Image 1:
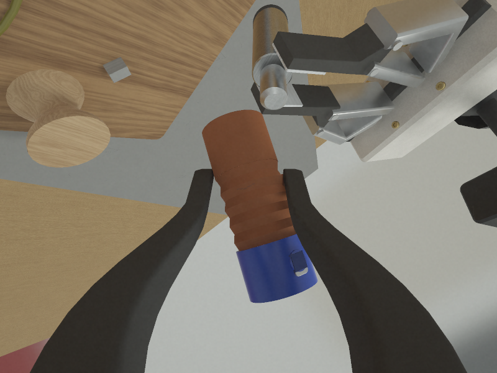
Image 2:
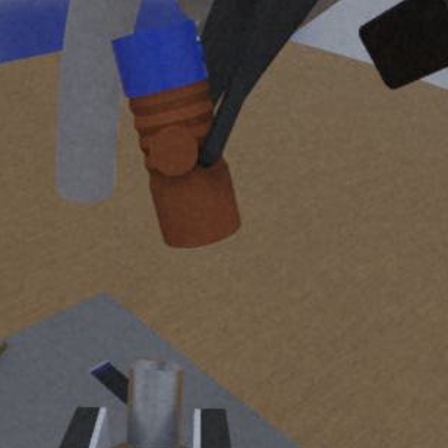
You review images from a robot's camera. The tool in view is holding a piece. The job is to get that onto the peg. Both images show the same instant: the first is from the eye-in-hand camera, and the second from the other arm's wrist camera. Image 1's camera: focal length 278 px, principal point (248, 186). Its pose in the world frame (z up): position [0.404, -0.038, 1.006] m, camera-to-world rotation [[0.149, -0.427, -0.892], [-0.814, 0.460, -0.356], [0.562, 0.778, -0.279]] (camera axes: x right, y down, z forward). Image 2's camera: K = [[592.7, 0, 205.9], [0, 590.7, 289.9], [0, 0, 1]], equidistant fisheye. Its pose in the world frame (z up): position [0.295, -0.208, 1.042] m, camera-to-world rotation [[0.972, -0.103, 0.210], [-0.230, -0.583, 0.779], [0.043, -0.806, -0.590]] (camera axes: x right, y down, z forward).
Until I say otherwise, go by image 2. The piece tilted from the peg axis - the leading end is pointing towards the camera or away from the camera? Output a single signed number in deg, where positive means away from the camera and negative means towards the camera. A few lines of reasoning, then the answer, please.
If it were straight, the piece would be seen about 98° from end-on
It's seen about 72° from end-on
Its back end leans 98 - 72 = 26° towards the camera, so its leading end points away from the camera
=> 26
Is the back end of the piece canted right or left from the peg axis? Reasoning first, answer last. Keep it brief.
Leading end at (202, 232)
50 mm back along its center line: (156, 47)
If it were straight, that would be at (212, 60)
The difference has a component of 54.8 px left
At about 3.79 px/mm, that's 54.8 / 3.79 = 14.5 mm
Its back end leans asin(14.5 / 50) = 17° that way, so its leading end points right
=> left
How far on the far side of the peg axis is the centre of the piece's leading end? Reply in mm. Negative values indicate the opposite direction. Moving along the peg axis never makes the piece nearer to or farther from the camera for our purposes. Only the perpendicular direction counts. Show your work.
Image 2: leading end at (202, 232), peg at (156, 359)
Image 1: leading end at (232, 125), peg at (273, 101)
Let g be the gap along the axis, d the offset away from image 2's camera, and s the offset to the right in image 2
s ≈ 9.6 mm
In image 2 it looks 34.1 mm out along the axis: 1.0 g + 0.08 d = 34.1
In image 1 it looks -14.1 mm across the axis (right is positive): -0.91 d + 0.42 s = -14.1
Solving: g = 32.5 mm, d = 19.9 mm
=> 19.9
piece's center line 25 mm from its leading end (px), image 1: (254, 196)
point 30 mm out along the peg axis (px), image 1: (276, 152)
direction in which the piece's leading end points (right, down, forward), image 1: [-0.29, -0.94, 0.17]
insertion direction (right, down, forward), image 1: [0.02, -0.82, 0.58]
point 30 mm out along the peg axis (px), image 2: (164, 230)
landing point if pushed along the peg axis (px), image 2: (196, 355)
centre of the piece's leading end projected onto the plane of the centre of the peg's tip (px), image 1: (237, 69)
